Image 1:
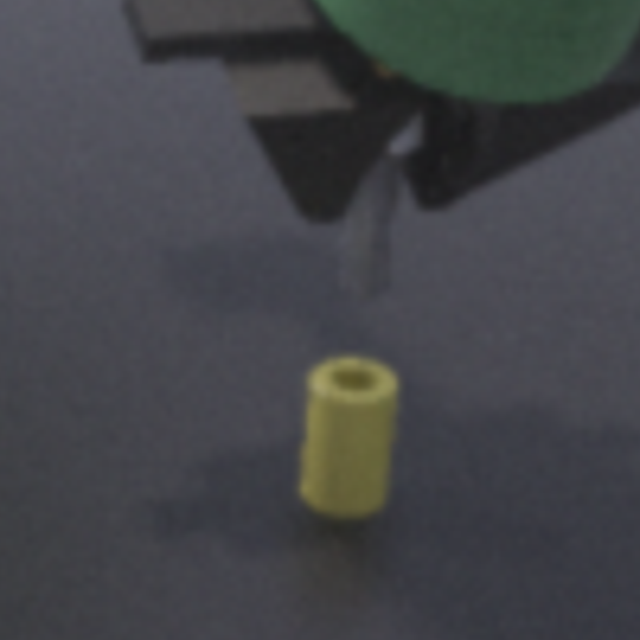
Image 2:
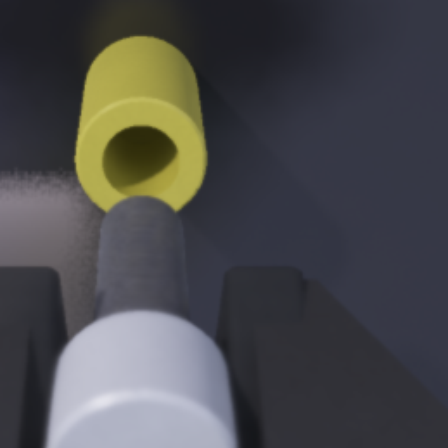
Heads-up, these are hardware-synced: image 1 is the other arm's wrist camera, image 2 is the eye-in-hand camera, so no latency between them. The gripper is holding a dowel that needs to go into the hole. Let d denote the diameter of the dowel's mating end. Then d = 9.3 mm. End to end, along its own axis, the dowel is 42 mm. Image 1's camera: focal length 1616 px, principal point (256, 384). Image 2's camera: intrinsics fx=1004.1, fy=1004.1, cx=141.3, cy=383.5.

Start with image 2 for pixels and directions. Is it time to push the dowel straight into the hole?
Yes. It's lined up and straight, so slide it straight in.
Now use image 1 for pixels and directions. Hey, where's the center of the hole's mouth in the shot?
(354, 379)
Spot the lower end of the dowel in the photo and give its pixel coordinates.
(364, 287)
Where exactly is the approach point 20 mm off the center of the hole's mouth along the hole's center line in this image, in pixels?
(364, 285)
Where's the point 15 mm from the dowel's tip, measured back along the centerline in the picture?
(371, 213)
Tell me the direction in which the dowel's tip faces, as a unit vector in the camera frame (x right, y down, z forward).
[-0.06, 0.87, 0.49]
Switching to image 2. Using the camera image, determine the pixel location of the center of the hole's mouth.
(141, 162)
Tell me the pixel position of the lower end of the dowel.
(141, 231)
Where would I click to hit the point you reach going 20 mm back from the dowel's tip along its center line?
(141, 325)
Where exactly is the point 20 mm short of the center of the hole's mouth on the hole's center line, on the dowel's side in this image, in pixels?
(140, 233)
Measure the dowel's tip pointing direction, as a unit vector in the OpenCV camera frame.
[0.00, -0.58, 0.82]
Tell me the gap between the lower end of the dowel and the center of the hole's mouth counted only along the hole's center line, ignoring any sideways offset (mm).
19.6
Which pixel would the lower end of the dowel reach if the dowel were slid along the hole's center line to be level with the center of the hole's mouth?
(141, 162)
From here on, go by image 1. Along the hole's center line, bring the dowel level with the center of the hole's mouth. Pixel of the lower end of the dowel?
(355, 378)
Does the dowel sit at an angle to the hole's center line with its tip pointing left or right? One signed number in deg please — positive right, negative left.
0
